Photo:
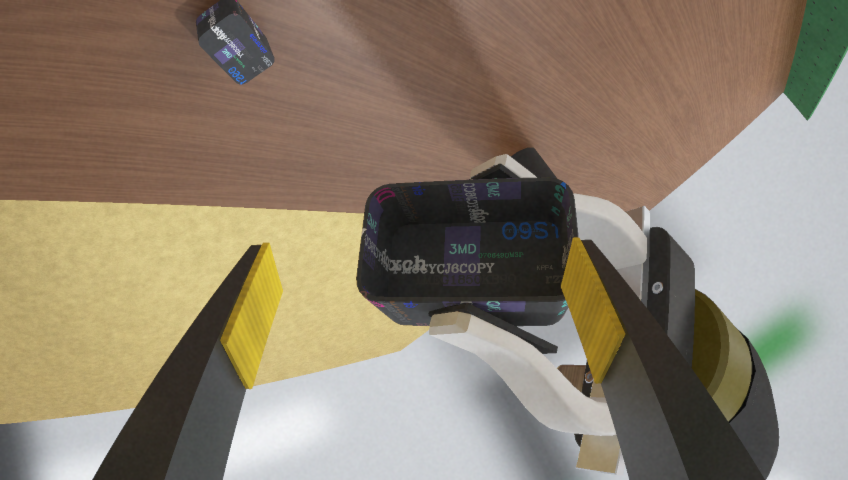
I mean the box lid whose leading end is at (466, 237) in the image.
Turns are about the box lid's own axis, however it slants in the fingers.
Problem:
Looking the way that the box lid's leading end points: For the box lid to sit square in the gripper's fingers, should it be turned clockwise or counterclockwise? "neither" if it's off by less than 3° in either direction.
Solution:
counterclockwise

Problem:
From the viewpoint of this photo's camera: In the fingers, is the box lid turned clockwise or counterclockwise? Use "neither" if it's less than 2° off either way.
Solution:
counterclockwise
